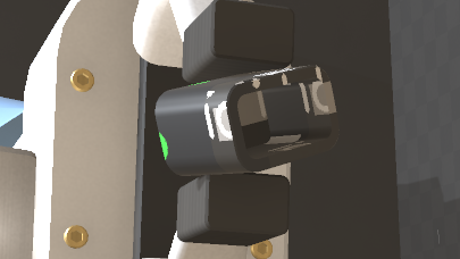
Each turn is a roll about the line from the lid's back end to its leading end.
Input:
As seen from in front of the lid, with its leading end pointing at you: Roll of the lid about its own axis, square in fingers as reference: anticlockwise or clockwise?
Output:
Anticlockwise

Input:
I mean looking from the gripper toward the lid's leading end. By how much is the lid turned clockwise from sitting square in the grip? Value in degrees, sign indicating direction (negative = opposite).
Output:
21
